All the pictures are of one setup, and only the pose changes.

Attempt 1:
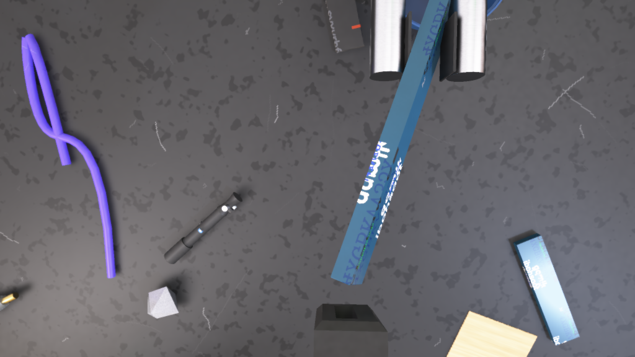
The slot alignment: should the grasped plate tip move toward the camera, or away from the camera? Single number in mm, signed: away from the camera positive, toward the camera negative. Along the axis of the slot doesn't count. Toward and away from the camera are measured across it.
4.6

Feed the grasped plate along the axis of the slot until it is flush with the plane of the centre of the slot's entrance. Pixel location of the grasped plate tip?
(347, 314)

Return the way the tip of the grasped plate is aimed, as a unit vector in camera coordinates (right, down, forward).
[-0.35, 0.92, -0.15]

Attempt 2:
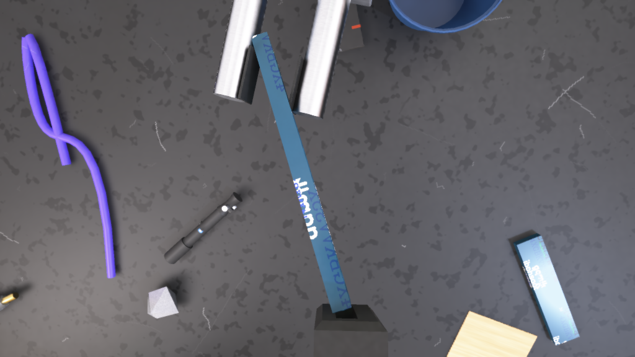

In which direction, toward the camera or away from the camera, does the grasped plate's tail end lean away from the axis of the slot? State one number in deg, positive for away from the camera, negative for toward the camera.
1

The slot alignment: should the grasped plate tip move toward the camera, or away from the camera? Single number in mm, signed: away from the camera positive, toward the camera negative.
-3.0

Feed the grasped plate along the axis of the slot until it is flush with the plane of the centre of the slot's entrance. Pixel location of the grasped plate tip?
(342, 309)

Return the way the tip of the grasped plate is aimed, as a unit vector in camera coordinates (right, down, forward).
[0.29, 0.93, -0.21]

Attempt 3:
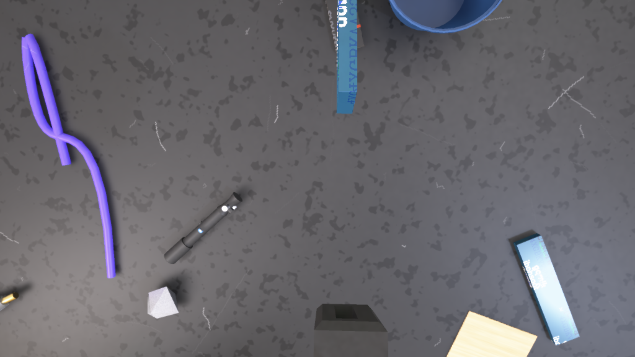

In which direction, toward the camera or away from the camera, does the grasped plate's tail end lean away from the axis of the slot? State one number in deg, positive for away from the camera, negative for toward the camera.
0

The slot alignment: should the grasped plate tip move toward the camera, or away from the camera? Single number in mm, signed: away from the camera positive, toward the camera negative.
0.0

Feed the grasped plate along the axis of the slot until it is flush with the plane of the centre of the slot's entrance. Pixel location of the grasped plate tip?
(345, 311)

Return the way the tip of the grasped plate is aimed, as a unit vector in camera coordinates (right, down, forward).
[-0.02, 0.98, -0.17]

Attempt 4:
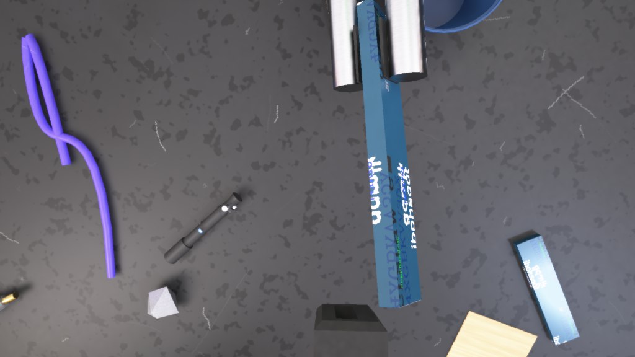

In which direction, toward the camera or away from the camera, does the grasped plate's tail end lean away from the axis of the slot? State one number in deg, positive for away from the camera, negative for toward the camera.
3

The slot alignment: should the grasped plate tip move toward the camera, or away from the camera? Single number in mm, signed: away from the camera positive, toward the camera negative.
6.1

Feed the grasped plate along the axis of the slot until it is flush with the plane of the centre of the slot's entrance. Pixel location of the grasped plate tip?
(401, 318)

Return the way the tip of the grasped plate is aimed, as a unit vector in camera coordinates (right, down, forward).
[0.04, 0.97, -0.23]

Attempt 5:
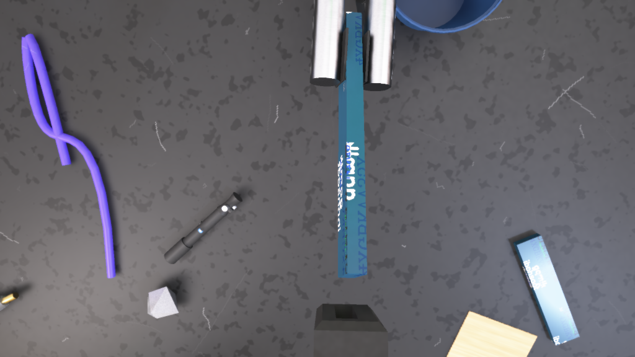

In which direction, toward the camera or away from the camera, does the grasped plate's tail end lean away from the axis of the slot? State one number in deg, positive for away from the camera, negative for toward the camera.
8

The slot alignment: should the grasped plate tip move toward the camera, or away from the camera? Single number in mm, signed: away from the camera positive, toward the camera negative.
-0.8

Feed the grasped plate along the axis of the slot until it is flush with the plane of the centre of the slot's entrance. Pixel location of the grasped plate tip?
(351, 311)

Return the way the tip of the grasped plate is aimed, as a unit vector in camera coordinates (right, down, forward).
[-0.02, 0.95, -0.31]

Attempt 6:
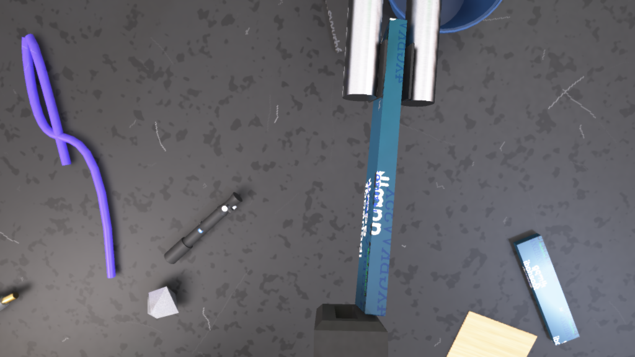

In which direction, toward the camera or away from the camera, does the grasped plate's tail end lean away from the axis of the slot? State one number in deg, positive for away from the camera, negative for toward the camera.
3

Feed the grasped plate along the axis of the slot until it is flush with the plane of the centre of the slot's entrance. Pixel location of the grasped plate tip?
(368, 312)

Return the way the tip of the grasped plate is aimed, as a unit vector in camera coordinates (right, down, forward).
[-0.12, 0.97, -0.21]

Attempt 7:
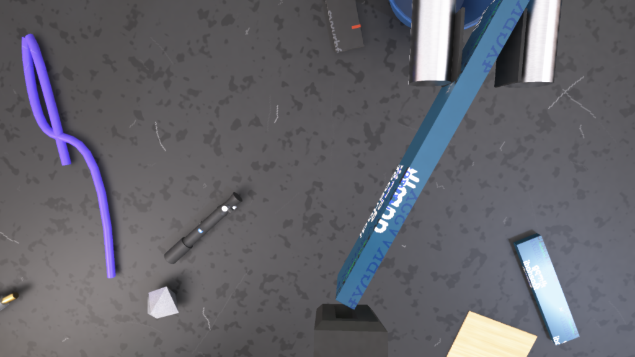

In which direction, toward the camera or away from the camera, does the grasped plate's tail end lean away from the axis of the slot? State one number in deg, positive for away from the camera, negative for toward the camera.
-15

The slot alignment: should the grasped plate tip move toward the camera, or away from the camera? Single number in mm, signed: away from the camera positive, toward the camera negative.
2.9

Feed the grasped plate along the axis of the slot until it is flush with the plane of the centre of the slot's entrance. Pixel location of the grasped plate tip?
(344, 313)

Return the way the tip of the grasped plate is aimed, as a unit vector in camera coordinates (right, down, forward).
[-0.47, 0.88, 0.11]

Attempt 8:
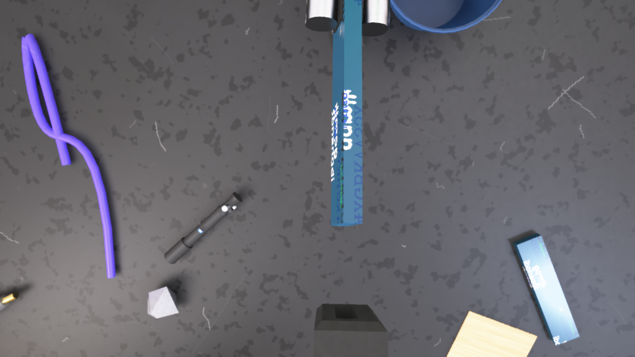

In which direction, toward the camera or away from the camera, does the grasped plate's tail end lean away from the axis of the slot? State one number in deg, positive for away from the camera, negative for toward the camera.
0

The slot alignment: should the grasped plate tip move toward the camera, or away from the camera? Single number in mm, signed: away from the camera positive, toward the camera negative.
0.0

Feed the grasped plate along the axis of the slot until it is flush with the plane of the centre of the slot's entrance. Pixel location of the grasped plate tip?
(345, 311)

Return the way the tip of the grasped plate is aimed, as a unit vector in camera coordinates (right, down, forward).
[-0.02, 0.98, -0.17]
